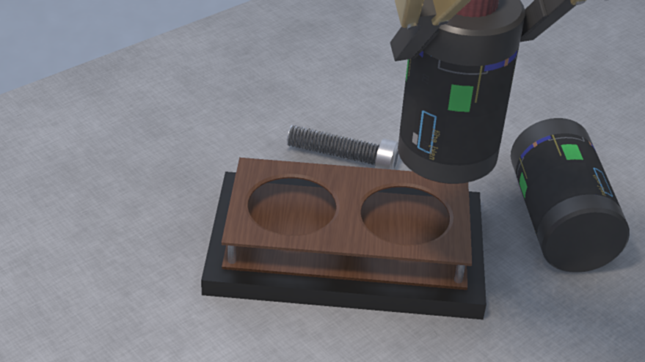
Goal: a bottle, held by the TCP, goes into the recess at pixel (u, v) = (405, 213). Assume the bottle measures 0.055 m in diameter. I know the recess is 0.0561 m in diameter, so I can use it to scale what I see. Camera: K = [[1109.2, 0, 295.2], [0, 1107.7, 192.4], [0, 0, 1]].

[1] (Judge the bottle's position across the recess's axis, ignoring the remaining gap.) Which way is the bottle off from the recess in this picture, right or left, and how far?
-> Right, 19.5 mm
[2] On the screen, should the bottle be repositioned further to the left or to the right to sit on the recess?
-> It should be repositioned further to the left.
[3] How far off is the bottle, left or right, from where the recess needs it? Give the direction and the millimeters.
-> 19.5 mm right
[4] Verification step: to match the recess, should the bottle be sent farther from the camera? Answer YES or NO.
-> YES
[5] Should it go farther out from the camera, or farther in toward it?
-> Farther out from the camera, 38.2 mm.
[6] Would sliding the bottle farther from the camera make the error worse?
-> No
